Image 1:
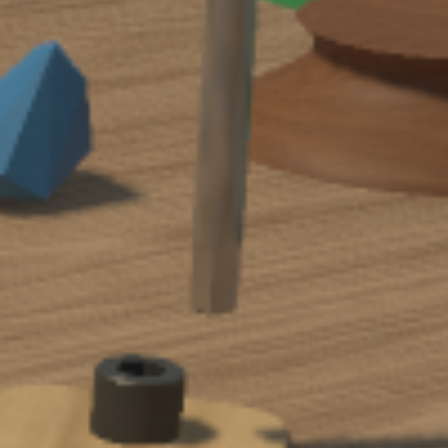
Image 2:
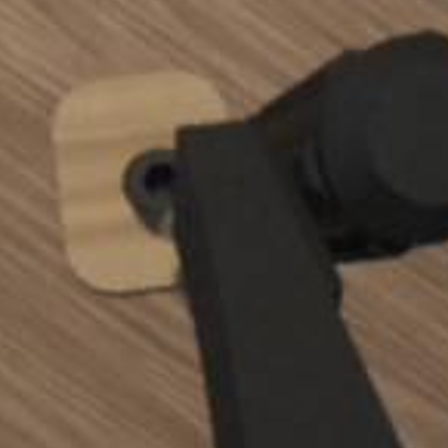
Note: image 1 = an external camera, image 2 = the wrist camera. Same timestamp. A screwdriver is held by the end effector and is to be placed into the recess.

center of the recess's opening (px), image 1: [141, 368]
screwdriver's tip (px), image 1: [213, 309]
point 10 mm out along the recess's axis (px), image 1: [148, 299]
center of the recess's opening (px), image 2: [161, 180]
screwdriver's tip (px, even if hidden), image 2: [176, 226]
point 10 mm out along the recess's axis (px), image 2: [169, 178]
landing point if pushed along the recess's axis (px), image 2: [168, 226]
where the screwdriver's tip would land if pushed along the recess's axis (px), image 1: [205, 374]
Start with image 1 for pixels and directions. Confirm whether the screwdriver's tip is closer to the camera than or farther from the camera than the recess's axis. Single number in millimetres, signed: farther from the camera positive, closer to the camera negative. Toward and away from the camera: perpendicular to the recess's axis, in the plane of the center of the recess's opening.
-0.3
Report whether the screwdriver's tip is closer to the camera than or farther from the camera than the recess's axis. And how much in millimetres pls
0.3 mm closer
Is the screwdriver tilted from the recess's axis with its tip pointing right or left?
right
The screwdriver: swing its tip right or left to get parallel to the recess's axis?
left
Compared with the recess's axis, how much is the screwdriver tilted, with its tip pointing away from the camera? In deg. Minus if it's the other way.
0
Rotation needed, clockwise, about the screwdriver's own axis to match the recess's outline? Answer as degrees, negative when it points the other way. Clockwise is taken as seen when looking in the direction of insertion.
-2
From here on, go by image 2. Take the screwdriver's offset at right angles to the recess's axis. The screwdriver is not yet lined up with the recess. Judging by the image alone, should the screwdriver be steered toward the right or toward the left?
Toward the left
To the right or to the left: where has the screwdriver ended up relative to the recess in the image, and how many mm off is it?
To the right, 1.2 mm
